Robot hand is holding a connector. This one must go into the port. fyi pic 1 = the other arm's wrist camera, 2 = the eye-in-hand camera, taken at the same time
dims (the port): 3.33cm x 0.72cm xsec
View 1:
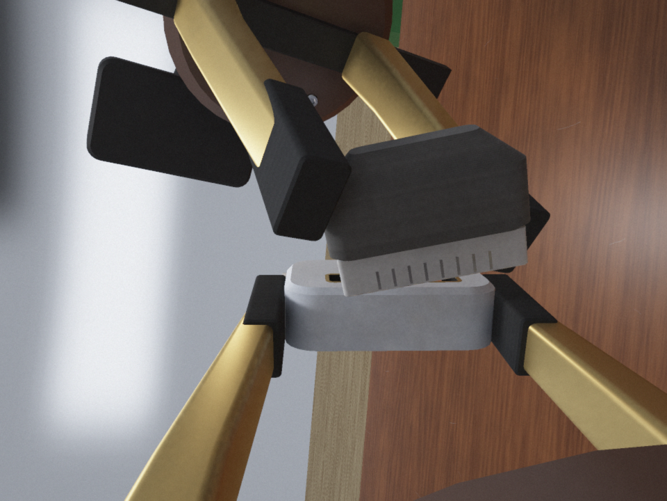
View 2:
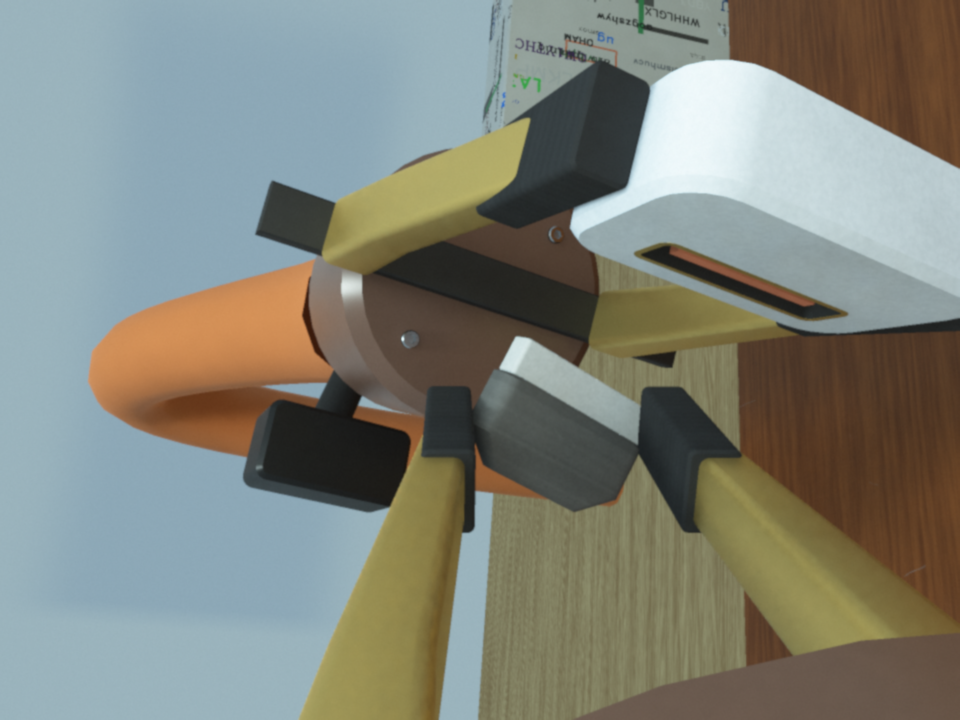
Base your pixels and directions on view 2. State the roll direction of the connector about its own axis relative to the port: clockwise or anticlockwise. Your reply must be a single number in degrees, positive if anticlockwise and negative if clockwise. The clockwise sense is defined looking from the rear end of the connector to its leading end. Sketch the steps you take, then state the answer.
Across its leading end, its midline runs from [522, 336] to [646, 412]
Matched to the port, that would run from [520, 336] to [649, 412]
So it's rolled about 3° clockwise
=> -3
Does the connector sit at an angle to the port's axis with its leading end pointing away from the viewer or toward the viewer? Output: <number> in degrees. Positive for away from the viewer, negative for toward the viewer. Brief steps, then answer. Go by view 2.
If it were straight, the connector would be seen about 80° from end-on
It's seen about 82° from end-on
Its rear end leans 82 - 80 = 2° away from the viewer, so its leading end points toward the viewer
=> -2
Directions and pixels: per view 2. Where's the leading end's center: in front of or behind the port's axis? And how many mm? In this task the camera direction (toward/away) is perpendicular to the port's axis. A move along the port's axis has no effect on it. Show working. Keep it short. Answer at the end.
View 2: leading end at [587, 375], port at [743, 284]
View 1: leading end at [432, 273], port at [392, 277]
Let g be the gap along the axis, d the offset away from view 2's camera, and s the offset to the right in view 2
s ≈ -22.6 mm
In view 2 it looks 21.3 mm out along the axis: 0.95 g + 0.32 d + 0.03 s = 21.3
In view 1 it looks 7.2 mm across the axis (right is positive): 0.69 d + 0.73 s = 7.2
Solving: g = 11.6 mm, d = 34.3 mm
=> 34.3 mm behind
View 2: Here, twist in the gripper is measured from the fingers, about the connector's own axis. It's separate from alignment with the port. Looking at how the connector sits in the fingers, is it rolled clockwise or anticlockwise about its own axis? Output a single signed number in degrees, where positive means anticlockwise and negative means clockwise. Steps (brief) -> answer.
Across its leading end, its midline runs from [522, 336] to [646, 412]
Square in the fingers, that would run from [513, 337] to [660, 414]
So it's rolled about 23° clockwise
=> -23
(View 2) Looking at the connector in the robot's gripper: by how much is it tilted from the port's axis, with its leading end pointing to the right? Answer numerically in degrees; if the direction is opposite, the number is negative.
16
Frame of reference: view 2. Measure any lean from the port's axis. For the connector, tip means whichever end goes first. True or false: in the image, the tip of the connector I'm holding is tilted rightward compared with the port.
True
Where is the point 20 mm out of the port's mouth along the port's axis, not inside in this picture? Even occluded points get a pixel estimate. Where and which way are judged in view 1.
[394, 201]
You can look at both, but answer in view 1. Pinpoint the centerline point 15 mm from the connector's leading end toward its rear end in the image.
[421, 195]
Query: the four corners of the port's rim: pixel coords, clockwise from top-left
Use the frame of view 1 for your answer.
[328, 274], [451, 274], [459, 281], [329, 281]
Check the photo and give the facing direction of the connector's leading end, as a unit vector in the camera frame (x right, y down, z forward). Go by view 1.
[0.20, 0.91, 0.36]
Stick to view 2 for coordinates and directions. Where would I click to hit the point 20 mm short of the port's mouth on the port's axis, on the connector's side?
[721, 414]
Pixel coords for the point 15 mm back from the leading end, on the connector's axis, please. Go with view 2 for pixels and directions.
[552, 443]
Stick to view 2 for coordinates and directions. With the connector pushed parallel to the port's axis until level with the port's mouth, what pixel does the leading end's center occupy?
[598, 319]
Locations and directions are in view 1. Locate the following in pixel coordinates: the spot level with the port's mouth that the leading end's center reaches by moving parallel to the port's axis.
[429, 334]
